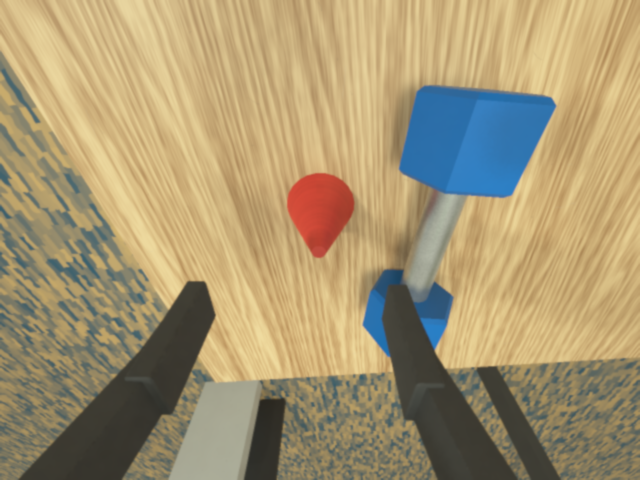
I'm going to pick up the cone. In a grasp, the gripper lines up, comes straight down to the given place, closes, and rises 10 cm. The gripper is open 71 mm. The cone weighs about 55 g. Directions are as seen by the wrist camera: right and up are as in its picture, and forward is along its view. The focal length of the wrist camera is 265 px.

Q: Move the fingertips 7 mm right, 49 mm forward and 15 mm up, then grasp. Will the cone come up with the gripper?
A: No

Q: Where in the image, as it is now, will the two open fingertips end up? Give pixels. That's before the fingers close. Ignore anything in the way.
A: (257, 255) and (376, 257)

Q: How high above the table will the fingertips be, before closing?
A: 70 mm
